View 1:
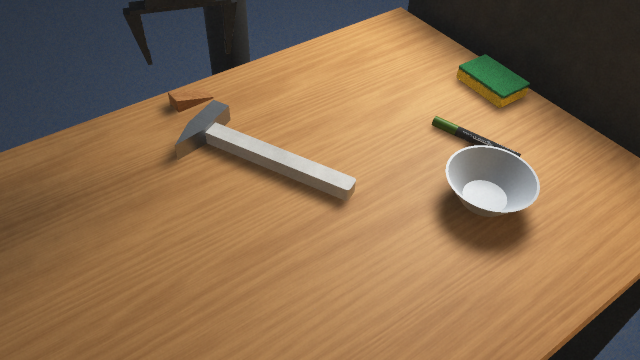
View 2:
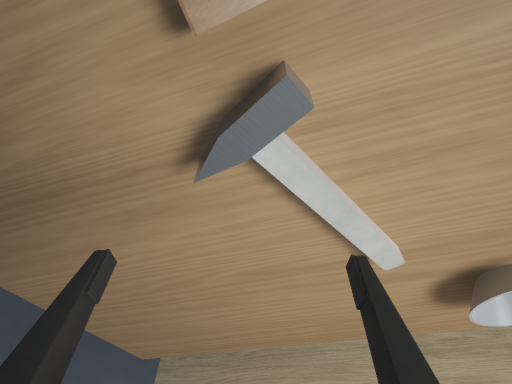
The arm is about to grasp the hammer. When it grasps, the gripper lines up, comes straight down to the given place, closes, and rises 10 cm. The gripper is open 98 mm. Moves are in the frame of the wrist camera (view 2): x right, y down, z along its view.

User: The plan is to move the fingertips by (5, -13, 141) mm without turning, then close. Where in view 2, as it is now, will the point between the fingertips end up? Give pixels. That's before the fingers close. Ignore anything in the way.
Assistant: (249, 207)

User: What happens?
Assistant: The fingers miss it, and close on air.

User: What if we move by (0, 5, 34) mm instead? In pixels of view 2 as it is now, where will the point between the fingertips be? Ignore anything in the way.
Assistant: (236, 251)

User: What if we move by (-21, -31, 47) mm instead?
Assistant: (203, 185)

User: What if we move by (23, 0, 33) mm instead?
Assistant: (278, 242)

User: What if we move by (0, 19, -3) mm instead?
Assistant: (230, 307)
